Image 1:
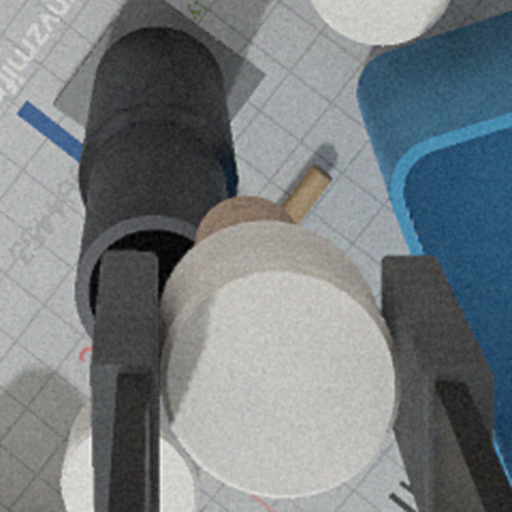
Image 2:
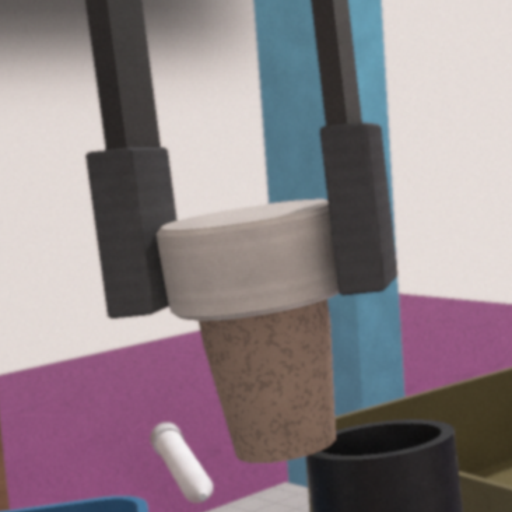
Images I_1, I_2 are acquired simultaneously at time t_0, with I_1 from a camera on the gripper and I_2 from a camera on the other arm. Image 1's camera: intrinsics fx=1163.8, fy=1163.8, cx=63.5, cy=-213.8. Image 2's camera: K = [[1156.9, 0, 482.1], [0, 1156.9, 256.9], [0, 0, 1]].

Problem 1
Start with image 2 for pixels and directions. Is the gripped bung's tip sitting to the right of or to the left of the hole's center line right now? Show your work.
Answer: Leading end at (286, 445), hole at (379, 438)
Gap along the axis ≈ 2.7 mm
Pushed straight in, it lands at (288, 460)
Its miss has a component of 93.8 px left
Scale that way ≈ 5.52 px/mm
Offset = 93.8 / 5.52 = 17.0 mm
=> Left
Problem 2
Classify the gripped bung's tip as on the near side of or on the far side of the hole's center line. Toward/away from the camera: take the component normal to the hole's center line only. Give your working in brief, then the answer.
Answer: Image 2: leading end at (286, 445), hole at (379, 438)
Image 1: leading end at (248, 249), hole at (156, 294)
Let g be the gap along the axis, d the offset away from image 2's camera, and s the offset to the right in image 2
s ≈ -17.0 mm
In image 2 it looks 0.9 mm out along the axis: 0.97 g + 0.23 d + 0.01 s = 0.9
In image 1 it looks -7.6 mm out along the axis: 0.47 g + 0.86 d + 0.19 s = -7.6
Solving: g = 2.7 mm, d = -6.5 mm
=> Near side
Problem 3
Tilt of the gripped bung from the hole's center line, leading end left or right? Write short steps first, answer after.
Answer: Leading end at (286, 445)
30 mm back along its center line: (258, 282)
If it were straight, that would be at (265, 279)
The difference has a component of 6.7 px left
At about 5.78 px/mm, that's 6.7 / 5.78 = 1.2 mm
Its tail end leans asin(1.2 / 30) = 2° that way, so its leading end points right
=> Right
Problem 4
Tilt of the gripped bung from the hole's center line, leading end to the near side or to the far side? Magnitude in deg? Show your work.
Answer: If it were straight, the gripped bung would be seen about 77° from end-on
It's seen about 74° from end-on
Its tail end leans 77 - 74 = 3° to the near side, so its leading end points to the far side
=> 3 deg to the far side
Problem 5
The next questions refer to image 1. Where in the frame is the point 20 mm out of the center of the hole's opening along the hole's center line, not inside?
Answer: (155, 362)
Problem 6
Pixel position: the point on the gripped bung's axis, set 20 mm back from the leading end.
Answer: (261, 304)
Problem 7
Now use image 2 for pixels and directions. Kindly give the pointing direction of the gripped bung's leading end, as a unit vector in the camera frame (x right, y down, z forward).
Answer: [0.13, 0.98, 0.15]
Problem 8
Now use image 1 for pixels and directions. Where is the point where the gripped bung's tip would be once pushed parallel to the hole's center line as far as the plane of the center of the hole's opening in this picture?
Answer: (247, 241)
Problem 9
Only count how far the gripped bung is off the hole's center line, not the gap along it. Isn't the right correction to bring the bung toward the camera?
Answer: No
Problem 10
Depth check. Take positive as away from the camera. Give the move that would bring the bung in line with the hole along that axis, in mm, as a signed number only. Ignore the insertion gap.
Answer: +8.9
